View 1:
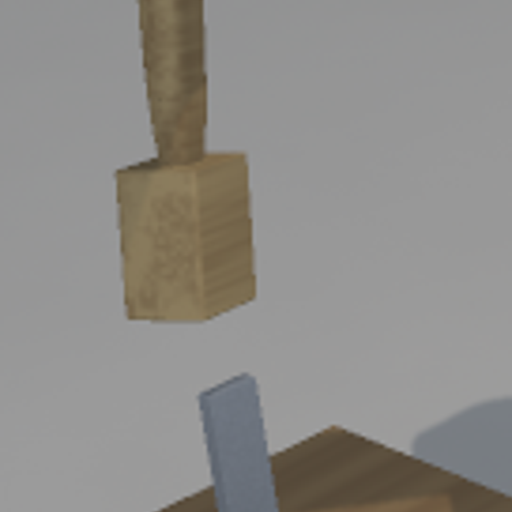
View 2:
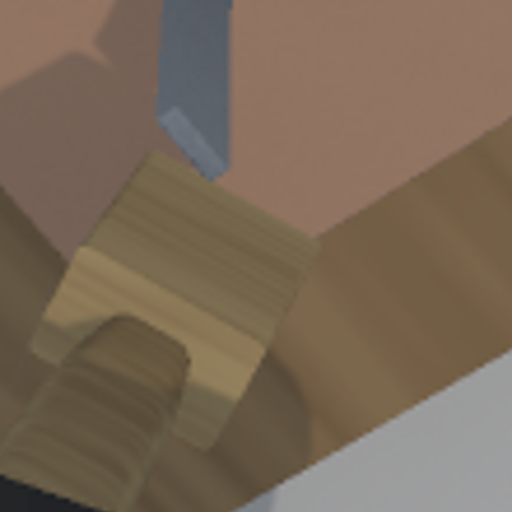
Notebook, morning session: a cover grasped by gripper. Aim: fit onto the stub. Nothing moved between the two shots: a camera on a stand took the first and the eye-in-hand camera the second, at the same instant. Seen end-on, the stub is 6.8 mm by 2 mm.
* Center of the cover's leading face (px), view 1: [192, 309]
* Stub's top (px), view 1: [226, 383]
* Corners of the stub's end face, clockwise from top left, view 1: [202, 392], [243, 372], [250, 375], [208, 394]
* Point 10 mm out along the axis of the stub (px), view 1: [213, 306]
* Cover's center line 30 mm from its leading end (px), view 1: [173, 48]
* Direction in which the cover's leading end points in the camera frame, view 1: [0.02, 0.98, 0.19]
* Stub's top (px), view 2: [192, 147]
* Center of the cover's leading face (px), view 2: [210, 245]
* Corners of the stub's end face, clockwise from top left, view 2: [163, 123], [175, 115], [222, 171], [209, 179]
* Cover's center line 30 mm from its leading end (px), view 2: [89, 437]
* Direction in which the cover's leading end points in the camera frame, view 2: [0.32, -0.38, 0.87]
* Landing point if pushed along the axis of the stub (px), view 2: [212, 174]
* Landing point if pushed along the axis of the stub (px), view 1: [206, 392]
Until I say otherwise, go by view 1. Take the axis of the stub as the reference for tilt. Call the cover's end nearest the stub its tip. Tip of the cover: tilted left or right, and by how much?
Left by 5°
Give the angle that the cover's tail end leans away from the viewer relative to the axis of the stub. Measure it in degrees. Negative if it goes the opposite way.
14
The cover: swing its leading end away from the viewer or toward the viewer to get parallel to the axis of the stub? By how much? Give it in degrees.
Away, 14 degrees
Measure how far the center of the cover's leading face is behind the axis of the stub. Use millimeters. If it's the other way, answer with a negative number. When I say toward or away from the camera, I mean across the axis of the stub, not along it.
-1.4
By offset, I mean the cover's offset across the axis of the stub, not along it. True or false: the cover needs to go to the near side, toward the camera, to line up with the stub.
False
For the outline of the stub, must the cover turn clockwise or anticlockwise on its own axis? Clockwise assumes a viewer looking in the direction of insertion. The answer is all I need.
Clockwise
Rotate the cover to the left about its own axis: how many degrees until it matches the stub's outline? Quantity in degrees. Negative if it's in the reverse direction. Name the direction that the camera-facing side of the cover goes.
29
